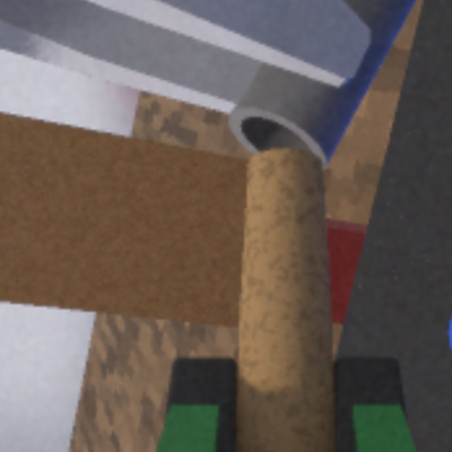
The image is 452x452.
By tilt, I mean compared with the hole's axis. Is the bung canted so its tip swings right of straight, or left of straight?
Left
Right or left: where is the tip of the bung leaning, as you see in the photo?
left
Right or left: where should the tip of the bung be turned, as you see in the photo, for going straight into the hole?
right
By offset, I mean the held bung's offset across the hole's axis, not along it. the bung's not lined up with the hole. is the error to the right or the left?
to the right
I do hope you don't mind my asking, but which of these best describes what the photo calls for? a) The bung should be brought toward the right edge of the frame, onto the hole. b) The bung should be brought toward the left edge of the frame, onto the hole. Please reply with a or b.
b
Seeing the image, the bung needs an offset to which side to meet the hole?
The left
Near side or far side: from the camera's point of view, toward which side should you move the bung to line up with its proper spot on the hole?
Far side
